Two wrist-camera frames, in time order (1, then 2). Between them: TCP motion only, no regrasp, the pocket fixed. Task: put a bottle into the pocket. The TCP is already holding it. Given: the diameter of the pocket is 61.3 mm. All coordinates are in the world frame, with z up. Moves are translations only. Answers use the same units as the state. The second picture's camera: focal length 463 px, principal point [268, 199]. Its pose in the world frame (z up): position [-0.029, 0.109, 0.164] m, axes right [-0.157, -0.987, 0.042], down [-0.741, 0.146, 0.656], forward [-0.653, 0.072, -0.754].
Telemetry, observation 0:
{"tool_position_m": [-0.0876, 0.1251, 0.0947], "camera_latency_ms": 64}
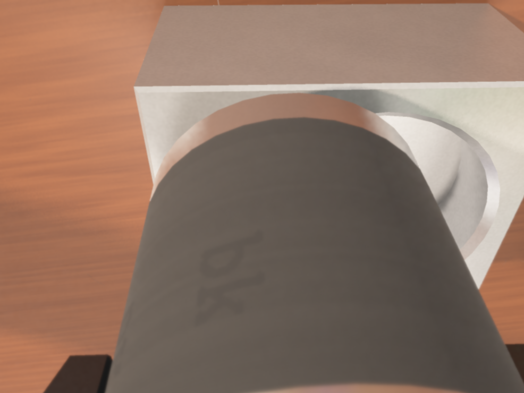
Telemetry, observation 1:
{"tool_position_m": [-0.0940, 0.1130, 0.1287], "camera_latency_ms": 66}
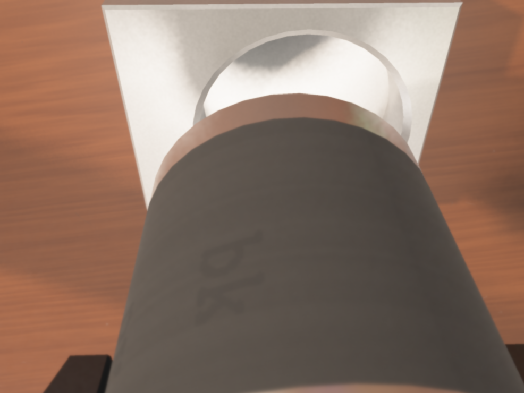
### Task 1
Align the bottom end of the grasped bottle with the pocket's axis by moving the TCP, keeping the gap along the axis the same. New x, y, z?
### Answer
[-0.1078, 0.1068, 0.1287]

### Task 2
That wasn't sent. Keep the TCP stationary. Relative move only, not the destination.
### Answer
[0.0000, 0.0000, 0.0000]

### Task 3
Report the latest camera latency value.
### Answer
66 ms

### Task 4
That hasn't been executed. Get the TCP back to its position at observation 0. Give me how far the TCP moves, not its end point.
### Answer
[0.0064, 0.0121, -0.0340]
